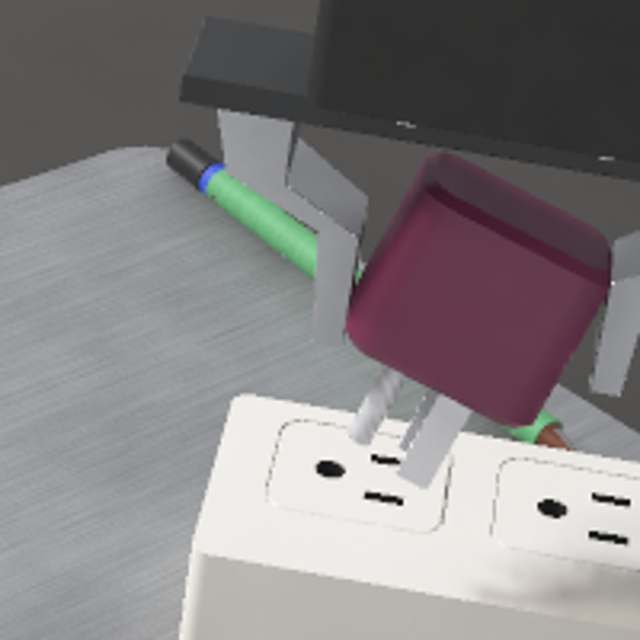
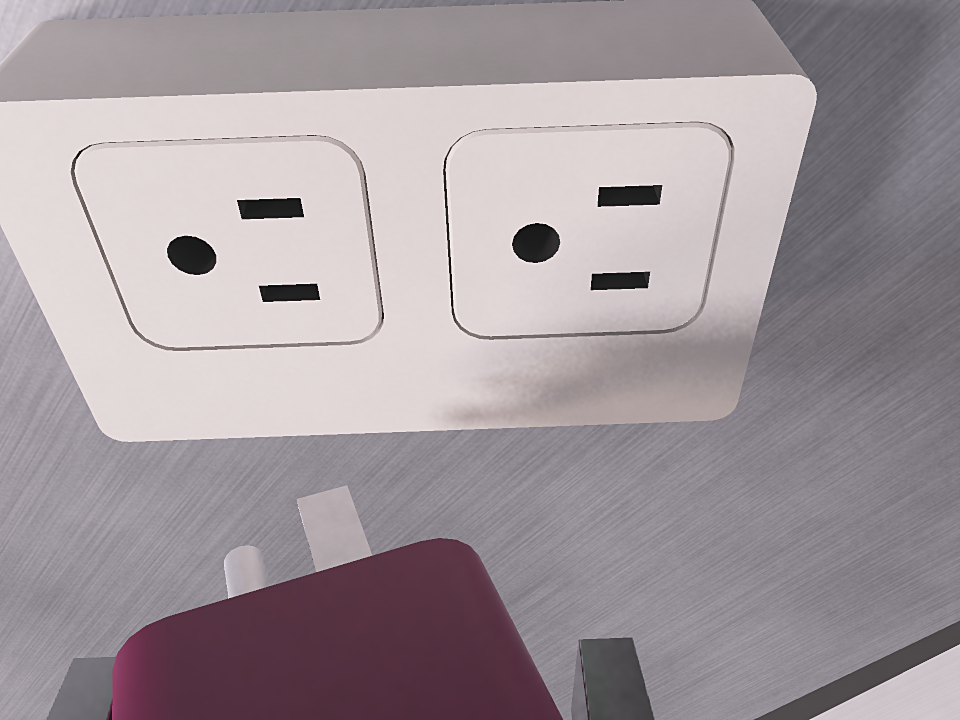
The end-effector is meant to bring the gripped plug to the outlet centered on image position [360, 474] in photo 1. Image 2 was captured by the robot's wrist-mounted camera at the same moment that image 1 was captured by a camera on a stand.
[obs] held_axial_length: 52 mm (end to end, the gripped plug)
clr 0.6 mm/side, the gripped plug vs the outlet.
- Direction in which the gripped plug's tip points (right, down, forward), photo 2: [-0.34, -0.48, 0.81]
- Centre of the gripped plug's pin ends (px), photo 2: (290, 544)
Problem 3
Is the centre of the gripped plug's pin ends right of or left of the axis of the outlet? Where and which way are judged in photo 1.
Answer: Right
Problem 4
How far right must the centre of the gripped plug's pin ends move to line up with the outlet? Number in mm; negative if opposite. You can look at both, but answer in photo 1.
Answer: -4.1
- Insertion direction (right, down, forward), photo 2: [-0.03, -0.68, 0.73]
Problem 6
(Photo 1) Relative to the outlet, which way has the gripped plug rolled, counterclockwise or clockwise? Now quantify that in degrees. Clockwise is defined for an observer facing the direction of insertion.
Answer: 0°
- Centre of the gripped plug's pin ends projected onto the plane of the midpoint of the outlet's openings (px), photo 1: (368, 564)
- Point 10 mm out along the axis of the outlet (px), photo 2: (223, 304)
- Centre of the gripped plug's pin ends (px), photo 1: (386, 455)
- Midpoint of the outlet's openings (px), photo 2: (239, 254)
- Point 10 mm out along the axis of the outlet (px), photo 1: (367, 430)
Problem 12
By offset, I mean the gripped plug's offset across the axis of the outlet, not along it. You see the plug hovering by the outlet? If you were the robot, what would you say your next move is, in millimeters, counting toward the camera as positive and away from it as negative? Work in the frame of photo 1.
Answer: -28.2 mm
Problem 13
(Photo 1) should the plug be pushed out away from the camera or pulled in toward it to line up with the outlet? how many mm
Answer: pushed out away from the camera, 28.2 mm
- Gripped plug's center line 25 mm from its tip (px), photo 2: (329, 704)
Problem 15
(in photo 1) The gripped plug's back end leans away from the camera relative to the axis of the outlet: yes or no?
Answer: Yes
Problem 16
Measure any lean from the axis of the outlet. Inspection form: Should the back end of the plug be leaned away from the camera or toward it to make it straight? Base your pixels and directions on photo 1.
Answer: The back end should be leaned 11° toward the camera.
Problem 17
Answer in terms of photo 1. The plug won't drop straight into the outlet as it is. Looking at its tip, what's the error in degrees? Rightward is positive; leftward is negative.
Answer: -19°
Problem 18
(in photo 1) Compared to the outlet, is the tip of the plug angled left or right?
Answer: Left.
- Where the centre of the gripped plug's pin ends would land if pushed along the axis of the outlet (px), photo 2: (312, 410)
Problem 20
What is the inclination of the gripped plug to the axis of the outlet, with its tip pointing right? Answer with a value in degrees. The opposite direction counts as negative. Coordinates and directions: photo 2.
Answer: -14
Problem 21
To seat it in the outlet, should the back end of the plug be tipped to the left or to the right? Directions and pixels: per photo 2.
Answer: left
